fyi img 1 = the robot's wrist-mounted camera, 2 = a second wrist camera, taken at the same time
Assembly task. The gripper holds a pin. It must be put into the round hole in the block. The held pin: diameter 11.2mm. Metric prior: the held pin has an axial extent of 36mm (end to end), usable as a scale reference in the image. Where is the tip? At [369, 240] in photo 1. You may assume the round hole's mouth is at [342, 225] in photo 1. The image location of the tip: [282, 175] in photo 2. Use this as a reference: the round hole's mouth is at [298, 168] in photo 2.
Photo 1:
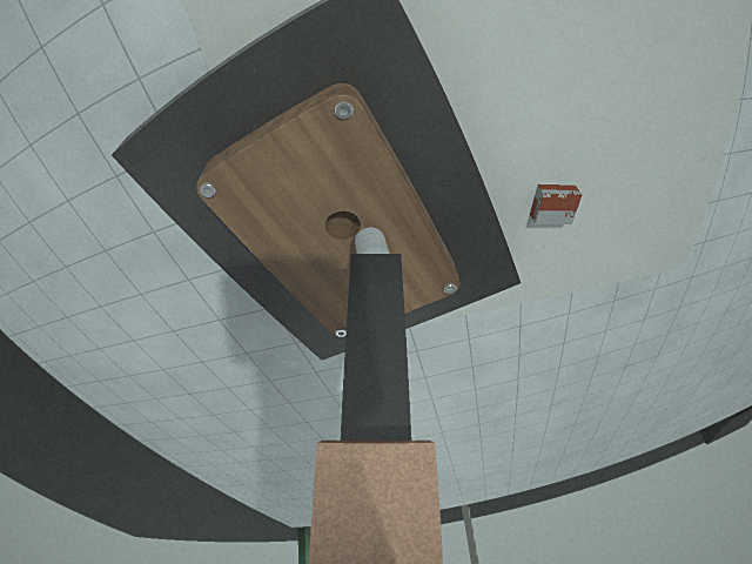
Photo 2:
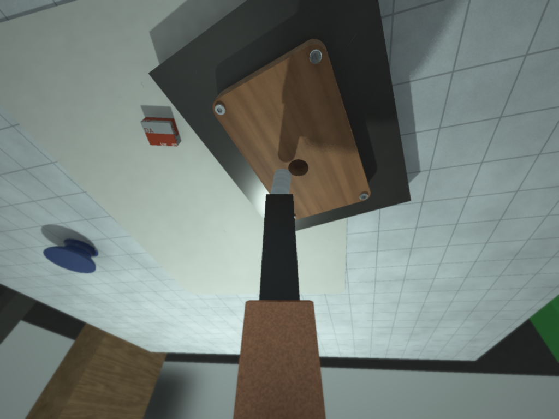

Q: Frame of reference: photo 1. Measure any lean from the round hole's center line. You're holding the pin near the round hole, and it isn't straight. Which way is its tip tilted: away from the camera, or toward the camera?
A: away
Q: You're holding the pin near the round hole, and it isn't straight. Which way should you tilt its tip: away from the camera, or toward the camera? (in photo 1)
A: toward
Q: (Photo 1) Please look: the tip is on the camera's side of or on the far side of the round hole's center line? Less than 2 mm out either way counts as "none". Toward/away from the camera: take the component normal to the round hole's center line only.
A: none
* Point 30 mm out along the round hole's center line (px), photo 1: [344, 280]
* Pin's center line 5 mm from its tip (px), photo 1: [371, 247]
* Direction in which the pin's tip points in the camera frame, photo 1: [-0.13, -0.57, 0.81]
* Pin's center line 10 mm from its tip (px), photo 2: [280, 186]
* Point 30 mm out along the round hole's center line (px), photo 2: [297, 197]
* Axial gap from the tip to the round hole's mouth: 9.5 mm
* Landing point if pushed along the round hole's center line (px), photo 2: [283, 166]
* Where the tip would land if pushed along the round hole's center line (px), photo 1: [368, 225]
